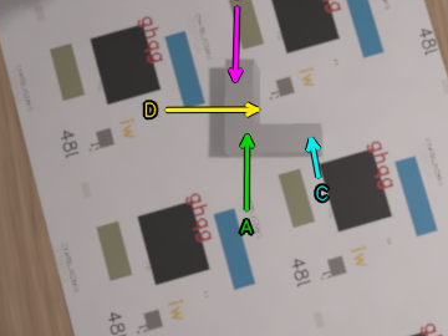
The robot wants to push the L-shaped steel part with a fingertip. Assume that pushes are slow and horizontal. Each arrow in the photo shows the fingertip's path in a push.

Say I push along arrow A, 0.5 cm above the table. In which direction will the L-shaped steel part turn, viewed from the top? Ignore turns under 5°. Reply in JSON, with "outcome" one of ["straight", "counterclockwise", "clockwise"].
{"outcome": "clockwise"}
